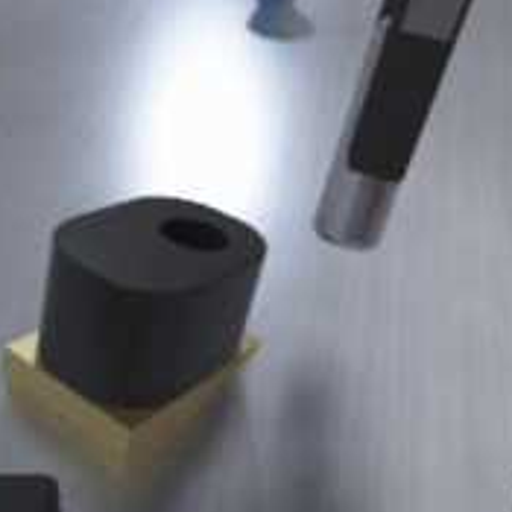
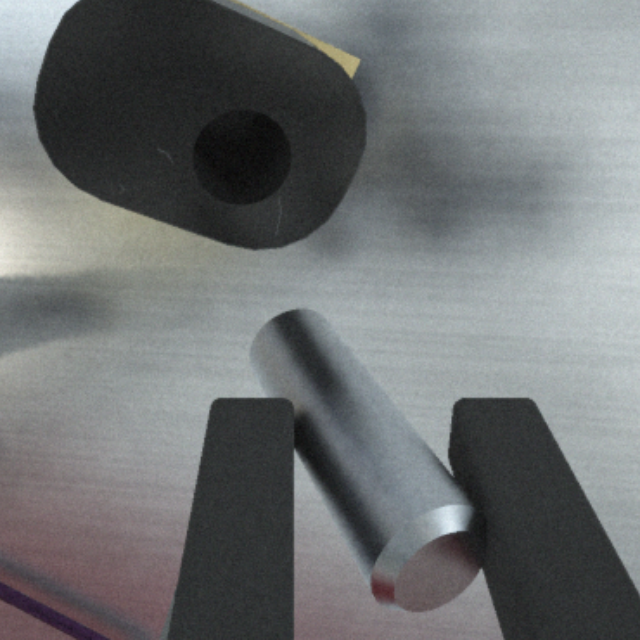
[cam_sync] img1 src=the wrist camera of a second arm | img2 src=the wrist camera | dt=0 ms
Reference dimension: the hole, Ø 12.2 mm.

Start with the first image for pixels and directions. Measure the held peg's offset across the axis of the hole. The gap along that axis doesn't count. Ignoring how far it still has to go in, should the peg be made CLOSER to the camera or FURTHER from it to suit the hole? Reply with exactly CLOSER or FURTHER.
CLOSER
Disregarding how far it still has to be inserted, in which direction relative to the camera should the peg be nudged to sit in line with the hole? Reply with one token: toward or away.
toward
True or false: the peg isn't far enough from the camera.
False
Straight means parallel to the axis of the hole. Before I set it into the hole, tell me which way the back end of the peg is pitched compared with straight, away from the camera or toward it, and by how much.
Away from the camera by 12.6°
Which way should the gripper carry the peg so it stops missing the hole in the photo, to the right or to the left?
It should carry it to the left.
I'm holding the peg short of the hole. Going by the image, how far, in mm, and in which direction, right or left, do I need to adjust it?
25 mm, left
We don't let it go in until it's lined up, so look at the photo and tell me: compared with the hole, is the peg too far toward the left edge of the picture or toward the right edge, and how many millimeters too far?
Toward the right edge, 25 mm
